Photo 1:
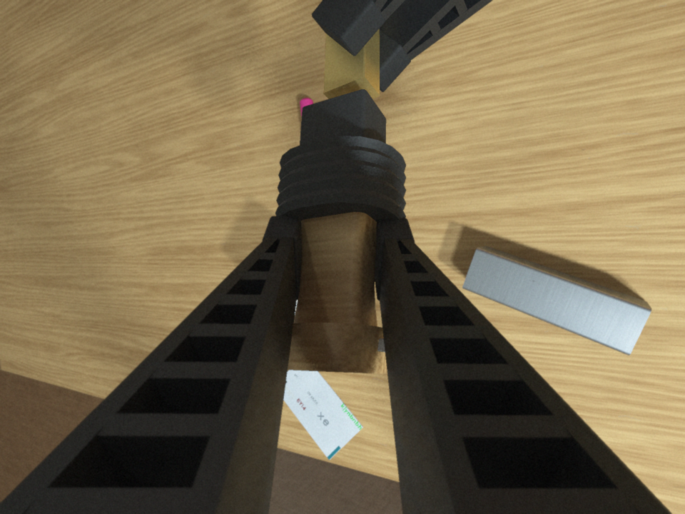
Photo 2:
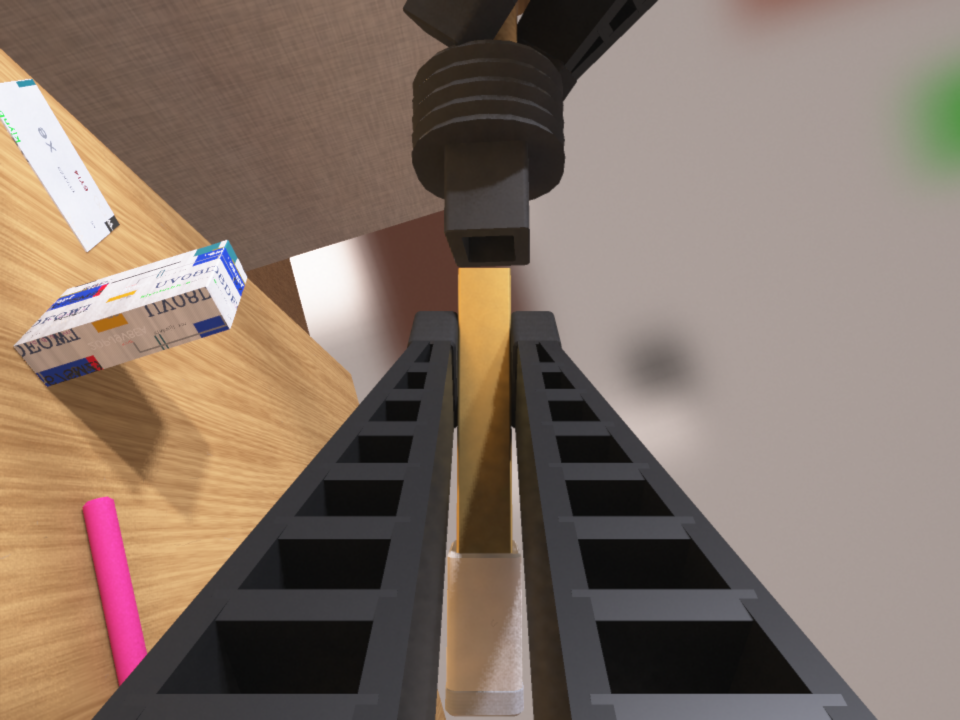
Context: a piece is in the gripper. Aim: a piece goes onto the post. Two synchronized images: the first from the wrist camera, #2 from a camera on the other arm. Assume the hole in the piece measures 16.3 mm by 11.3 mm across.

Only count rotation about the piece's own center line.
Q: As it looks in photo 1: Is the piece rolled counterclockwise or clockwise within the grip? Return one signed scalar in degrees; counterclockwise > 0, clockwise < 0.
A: 28.3
